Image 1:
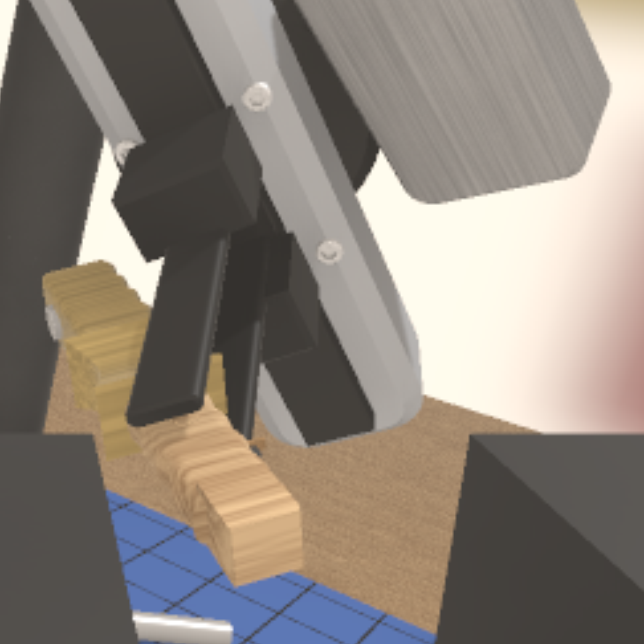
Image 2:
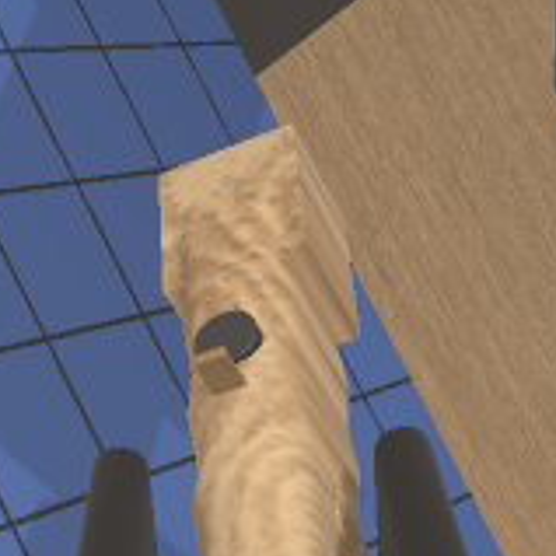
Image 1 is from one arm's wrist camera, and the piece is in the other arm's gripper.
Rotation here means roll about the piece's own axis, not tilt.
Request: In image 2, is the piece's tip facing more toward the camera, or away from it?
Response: Away

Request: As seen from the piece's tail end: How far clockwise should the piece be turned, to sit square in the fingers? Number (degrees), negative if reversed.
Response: 20.3

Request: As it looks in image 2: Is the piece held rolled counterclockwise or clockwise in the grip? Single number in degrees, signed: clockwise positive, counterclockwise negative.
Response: -20.3

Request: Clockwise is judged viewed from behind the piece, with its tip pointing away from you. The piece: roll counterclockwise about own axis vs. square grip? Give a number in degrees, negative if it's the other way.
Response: 20.3
